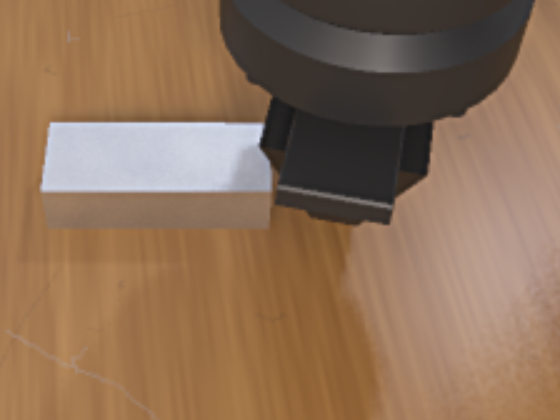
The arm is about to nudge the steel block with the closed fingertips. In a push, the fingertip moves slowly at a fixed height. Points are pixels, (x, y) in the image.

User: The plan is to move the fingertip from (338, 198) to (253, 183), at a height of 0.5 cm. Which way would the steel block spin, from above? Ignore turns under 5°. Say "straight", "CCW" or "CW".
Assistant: straight
